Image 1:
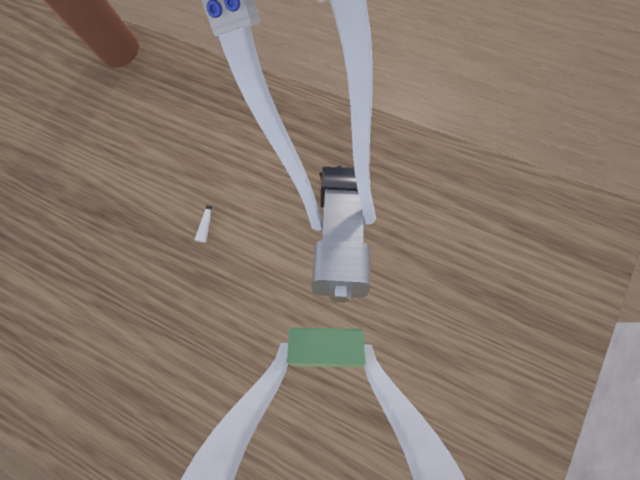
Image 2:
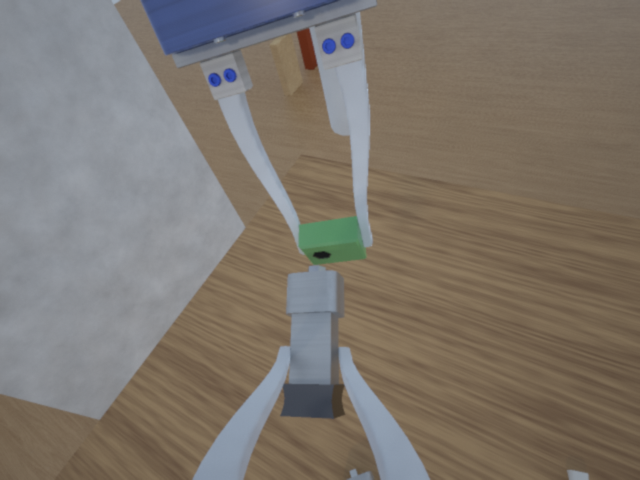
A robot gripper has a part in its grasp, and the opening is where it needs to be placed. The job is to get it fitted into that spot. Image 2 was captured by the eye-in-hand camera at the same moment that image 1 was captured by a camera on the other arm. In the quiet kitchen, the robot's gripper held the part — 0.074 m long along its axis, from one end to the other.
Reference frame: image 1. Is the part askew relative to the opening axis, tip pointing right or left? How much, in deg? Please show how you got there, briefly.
Tip at (340, 299)
50 mm back along its center line: (343, 213)
If it were straight, that would be at (340, 208)
The difference has a component of 3.1 px right
At about 1.83 px/mm, that's 3.1 / 1.83 = 1.7 mm
Its back end leans asin(1.7 / 50) = 2° that way, so its tip points left
Answer: Left, 2°
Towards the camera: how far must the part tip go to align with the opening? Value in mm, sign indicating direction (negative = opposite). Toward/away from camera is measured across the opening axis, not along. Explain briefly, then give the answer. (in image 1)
Image 1: tip at (340, 299), opening at (340, 331)
Image 2: tip at (316, 268), opening at (321, 255)
Let g be the gap along the axis, d the offset away from image 1's camera, and s the offset to the right in image 1
s ≈ -0.1 mm
In image 1 it looks 15.1 mm out along the axis: 0.99 g - 0.14 d = 15.1
In image 2 it looks 7.1 mm out along the axis: 0.9 g + 0.41 d + 0.11 s = 7.1
Solving: g = 13.5 mm, d = -12.3 mm
Answer: -12.3
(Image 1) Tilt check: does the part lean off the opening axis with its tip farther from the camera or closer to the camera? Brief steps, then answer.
Tip at (340, 299)
50 mm back along its center line: (343, 213)
If it were straight, that would be at (340, 208)
The difference has a component of 4.0 px farther from the camera
At about 0.87 px/mm, that's 4.0 / 0.87 = 4.6 mm
Its back end leans asin(4.6 / 50) = 5° that way, so its tip points closer to the camera
Answer: Closer
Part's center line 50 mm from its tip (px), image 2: (314, 363)
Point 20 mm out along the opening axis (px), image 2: (321, 286)
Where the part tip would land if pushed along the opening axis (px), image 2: (316, 246)
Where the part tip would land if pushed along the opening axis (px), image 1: (340, 327)
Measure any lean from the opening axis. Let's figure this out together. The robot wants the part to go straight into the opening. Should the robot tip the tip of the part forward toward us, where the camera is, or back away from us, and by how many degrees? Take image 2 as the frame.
Back away from us, 6 degrees.
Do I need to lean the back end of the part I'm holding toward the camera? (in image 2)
Yes.
